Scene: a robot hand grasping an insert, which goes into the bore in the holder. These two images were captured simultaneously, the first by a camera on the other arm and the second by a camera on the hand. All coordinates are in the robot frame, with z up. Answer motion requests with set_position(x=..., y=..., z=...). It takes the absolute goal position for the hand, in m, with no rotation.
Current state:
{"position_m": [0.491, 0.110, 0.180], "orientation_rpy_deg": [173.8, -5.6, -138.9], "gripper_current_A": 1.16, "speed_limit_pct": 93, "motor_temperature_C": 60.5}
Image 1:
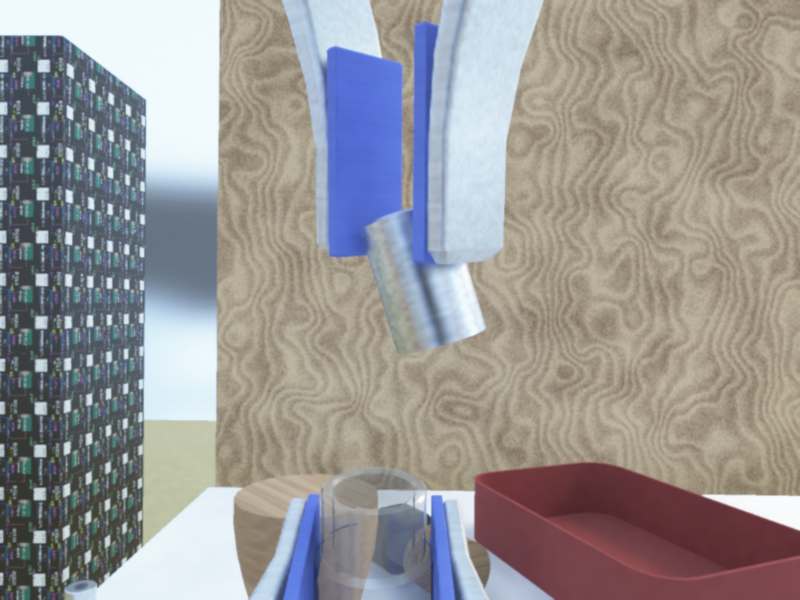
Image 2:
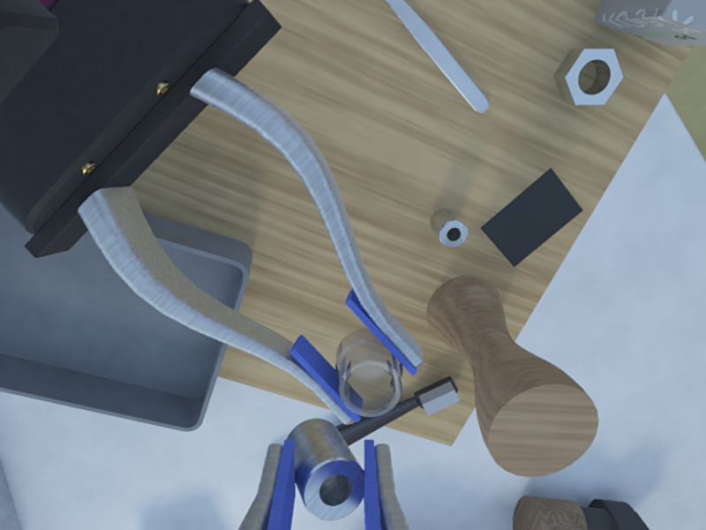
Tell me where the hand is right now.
[0.491, 0.110, 0.180]

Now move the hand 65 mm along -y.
set_position(x=0.491, y=0.045, z=0.180)
